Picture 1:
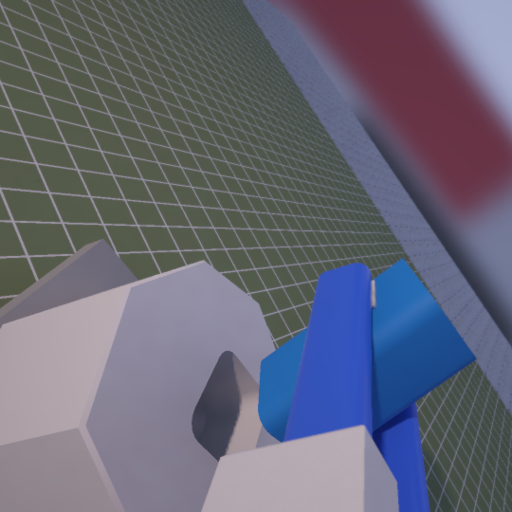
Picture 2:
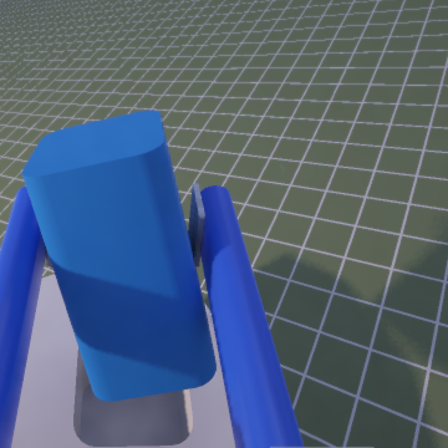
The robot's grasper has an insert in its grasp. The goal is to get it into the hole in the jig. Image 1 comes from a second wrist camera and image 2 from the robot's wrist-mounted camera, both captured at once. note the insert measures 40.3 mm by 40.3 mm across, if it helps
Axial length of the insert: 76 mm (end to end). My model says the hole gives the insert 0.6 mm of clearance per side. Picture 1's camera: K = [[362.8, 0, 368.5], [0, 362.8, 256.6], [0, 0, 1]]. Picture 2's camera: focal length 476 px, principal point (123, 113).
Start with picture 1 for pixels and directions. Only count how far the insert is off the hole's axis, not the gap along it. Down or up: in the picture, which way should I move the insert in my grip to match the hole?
up

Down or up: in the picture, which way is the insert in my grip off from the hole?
down

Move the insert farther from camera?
No

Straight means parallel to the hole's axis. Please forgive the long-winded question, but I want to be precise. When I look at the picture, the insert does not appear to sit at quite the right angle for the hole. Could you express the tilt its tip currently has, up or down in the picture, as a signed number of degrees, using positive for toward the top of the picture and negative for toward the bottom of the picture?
-21.4°

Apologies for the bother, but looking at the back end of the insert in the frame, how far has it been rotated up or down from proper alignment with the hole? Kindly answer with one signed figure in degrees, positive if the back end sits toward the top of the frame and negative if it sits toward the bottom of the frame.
+21.4°
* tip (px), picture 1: (291, 410)
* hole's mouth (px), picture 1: (234, 411)
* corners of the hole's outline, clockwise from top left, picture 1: (226, 342), (269, 398), (244, 486), (184, 429)
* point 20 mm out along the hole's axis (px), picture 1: (276, 402)
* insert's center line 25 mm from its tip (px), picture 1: (338, 376)
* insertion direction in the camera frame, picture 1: [-0.94, 0.27, 0.19]
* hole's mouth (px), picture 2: (132, 382)
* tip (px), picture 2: (152, 345)
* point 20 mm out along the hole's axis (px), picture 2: (132, 351)
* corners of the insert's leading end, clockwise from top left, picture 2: (100, 315), (203, 296), (220, 383), (89, 405)
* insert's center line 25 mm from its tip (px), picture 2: (135, 283)
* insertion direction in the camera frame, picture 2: [0.00, 0.84, 0.53]
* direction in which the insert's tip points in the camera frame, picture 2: [0.24, 0.93, 0.26]
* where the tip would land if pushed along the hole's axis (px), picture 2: (150, 382)
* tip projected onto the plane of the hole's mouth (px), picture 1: (242, 420)
